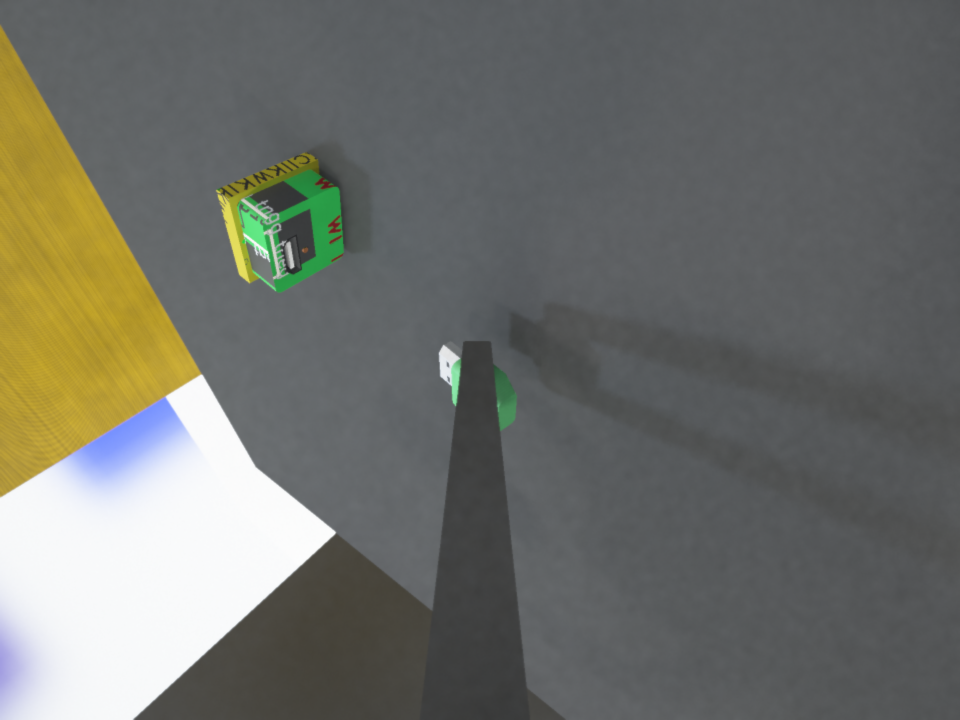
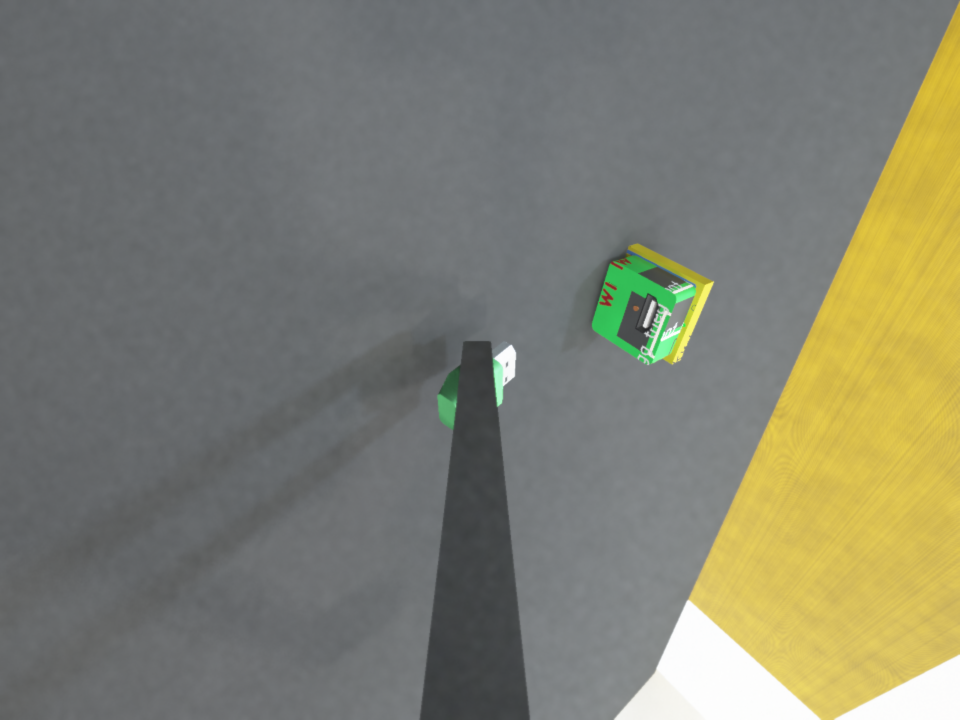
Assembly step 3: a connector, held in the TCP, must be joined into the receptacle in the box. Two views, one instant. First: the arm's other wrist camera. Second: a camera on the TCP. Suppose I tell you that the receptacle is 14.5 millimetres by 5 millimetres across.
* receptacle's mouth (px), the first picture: [292, 256]
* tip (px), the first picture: [445, 361]
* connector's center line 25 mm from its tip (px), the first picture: [501, 407]
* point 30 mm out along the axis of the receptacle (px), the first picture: [353, 303]
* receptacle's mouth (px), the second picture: [647, 314]
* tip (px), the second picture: [509, 361]
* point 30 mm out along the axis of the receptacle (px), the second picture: [595, 336]
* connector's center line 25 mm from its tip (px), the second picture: [453, 407]
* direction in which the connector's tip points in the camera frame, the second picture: [0.66, -0.52, 0.55]
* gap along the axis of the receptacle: 66.0 mm
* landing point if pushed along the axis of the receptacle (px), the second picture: [639, 308]
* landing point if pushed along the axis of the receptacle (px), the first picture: [302, 252]

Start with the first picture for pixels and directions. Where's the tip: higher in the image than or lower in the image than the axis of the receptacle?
higher

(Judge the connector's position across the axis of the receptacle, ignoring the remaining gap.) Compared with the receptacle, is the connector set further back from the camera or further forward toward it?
Further back

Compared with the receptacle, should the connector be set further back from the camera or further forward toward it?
Further forward

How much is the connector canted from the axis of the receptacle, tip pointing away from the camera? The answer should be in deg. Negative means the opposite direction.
14
